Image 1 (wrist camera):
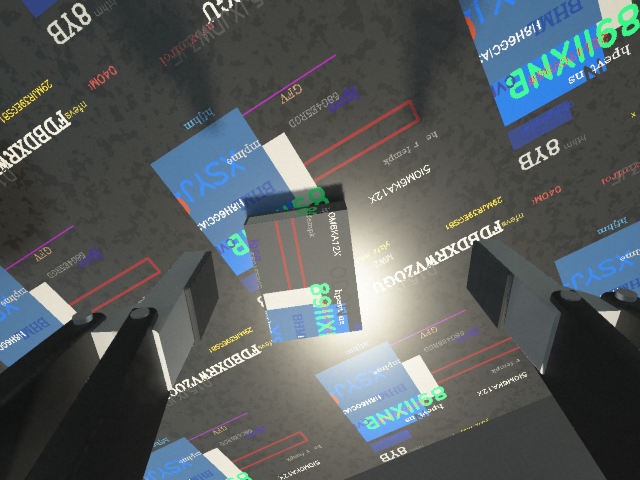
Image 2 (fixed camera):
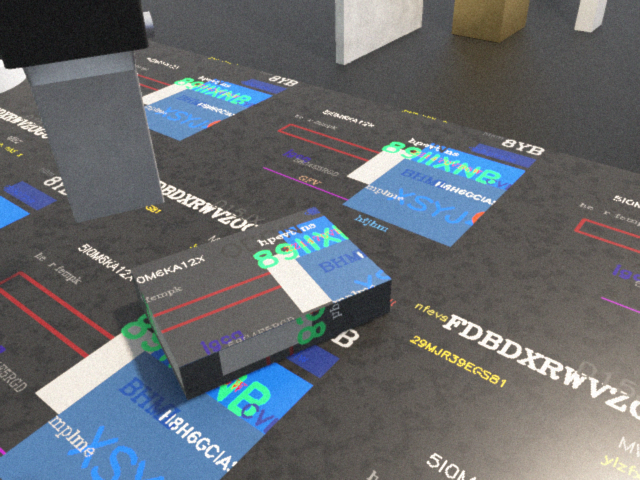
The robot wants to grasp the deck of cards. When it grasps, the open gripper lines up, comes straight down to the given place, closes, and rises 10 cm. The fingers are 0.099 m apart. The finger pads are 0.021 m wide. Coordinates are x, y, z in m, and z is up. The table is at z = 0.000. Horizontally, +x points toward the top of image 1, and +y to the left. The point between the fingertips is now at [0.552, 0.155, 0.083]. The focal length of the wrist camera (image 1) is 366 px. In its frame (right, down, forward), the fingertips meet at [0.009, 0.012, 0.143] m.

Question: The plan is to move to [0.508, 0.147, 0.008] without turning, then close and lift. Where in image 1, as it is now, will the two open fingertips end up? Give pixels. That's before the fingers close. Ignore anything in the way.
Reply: [264, 278] and [422, 272]

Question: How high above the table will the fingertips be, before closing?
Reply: 0.008 m

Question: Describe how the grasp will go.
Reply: A finger hits the deck of cards on the way in.

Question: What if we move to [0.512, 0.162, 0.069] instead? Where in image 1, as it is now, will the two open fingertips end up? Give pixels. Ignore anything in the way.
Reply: [215, 337] and [427, 328]

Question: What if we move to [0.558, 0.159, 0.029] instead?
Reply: [230, 213] and [421, 206]

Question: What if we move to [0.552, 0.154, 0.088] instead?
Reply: [213, 281] and [475, 270]

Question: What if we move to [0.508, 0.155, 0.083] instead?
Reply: [226, 362] and [453, 353]
